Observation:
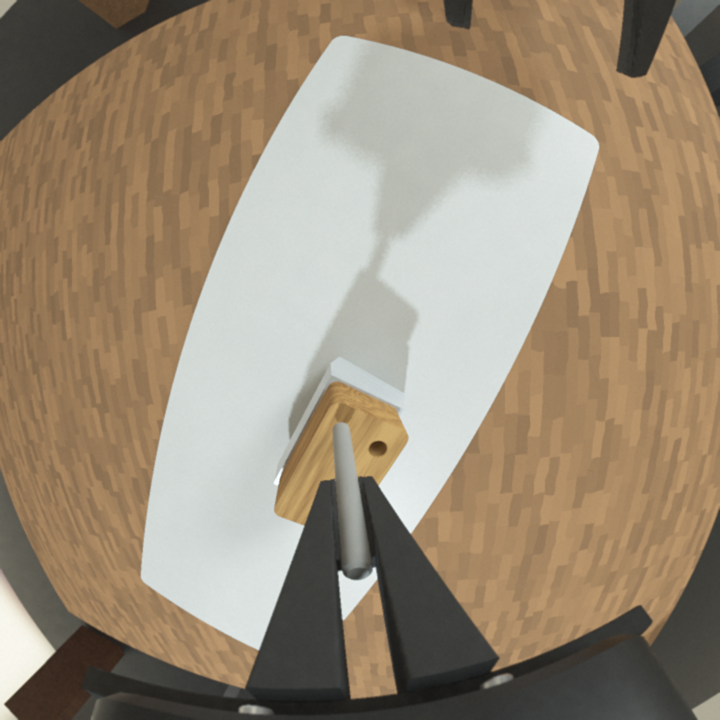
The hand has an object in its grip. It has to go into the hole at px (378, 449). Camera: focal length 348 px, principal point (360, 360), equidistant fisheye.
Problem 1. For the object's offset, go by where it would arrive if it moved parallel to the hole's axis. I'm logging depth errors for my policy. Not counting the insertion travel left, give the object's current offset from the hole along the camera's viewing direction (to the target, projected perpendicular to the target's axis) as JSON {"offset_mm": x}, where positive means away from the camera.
{"offset_mm": -16}
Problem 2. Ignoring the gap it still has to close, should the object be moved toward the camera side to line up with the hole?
No
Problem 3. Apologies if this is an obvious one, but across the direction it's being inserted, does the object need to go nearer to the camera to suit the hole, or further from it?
further
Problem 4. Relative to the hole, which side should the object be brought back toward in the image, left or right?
Right
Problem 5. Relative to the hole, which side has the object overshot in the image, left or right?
Left
